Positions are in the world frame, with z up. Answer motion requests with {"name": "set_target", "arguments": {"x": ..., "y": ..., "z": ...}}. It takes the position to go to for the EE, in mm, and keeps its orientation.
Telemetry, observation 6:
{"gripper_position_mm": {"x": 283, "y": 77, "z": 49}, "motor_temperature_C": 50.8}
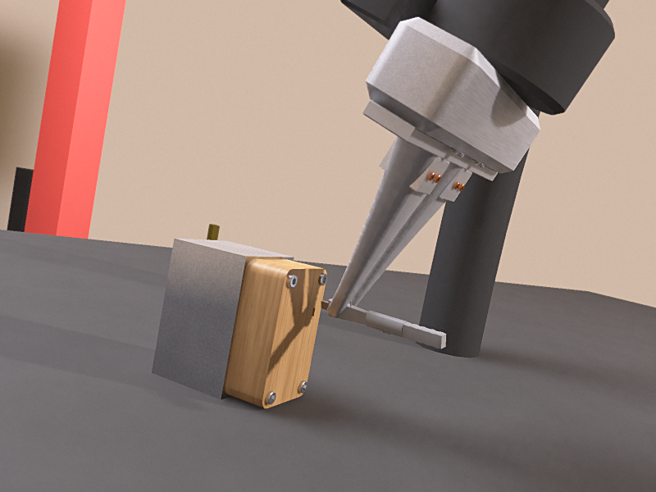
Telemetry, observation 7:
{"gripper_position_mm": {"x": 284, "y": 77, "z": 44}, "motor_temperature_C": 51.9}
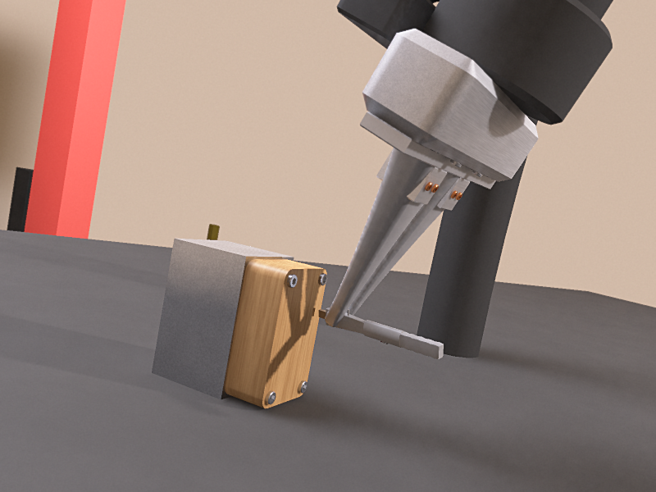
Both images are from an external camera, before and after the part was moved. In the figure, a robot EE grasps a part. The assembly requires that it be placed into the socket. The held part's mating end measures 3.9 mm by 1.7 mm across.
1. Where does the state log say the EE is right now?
{"x": 284, "y": 77, "z": 44}
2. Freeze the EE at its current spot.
{"name": "set_target", "arguments": {"x": 284, "y": 77, "z": 44}}
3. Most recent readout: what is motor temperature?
51.9 C
